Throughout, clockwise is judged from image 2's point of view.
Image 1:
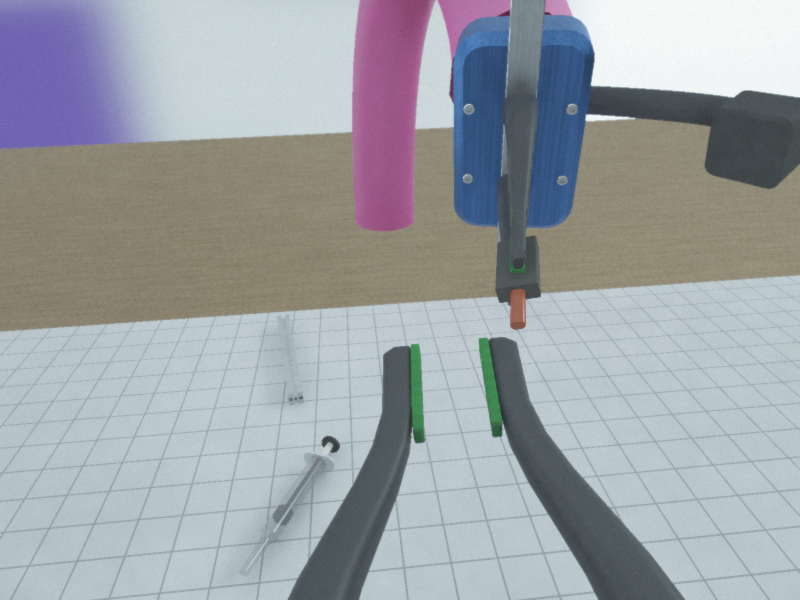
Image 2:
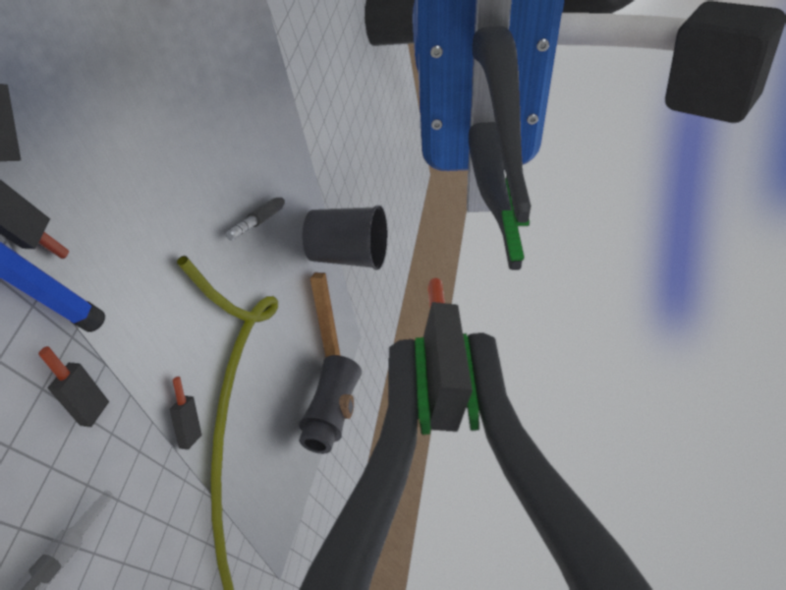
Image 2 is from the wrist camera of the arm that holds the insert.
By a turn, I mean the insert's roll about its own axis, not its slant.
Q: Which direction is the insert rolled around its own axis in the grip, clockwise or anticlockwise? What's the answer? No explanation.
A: Clockwise
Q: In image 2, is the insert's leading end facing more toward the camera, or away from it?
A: Away
